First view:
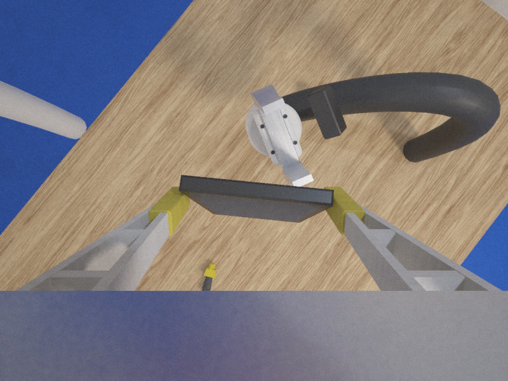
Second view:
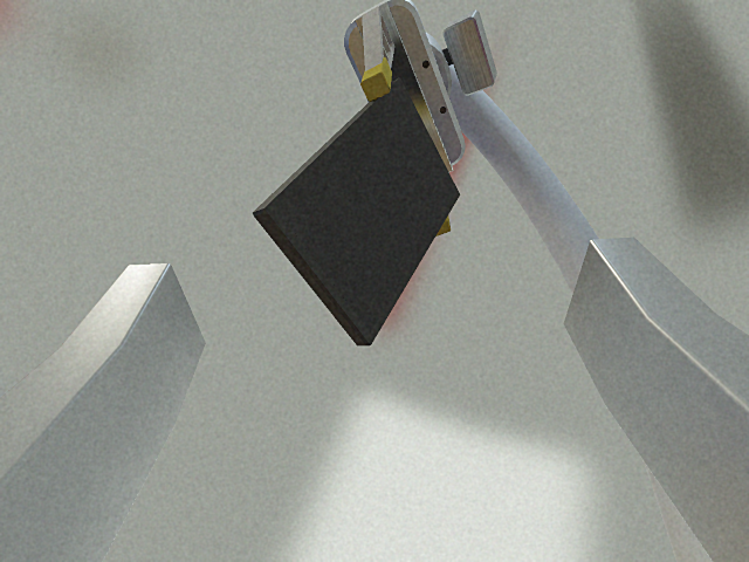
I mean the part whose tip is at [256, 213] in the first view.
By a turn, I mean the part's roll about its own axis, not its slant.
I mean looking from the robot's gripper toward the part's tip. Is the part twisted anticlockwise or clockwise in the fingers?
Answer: clockwise
